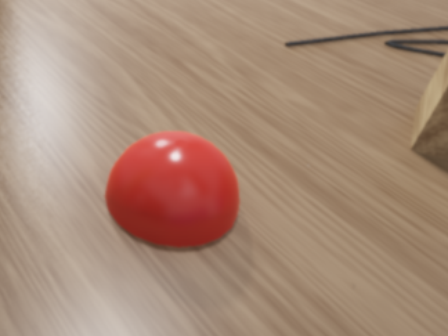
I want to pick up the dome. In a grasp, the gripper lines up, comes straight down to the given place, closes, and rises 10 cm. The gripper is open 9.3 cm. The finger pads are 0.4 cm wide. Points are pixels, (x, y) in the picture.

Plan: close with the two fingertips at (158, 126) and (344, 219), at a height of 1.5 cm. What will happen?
A finger catches its edge, and pushes it aside.
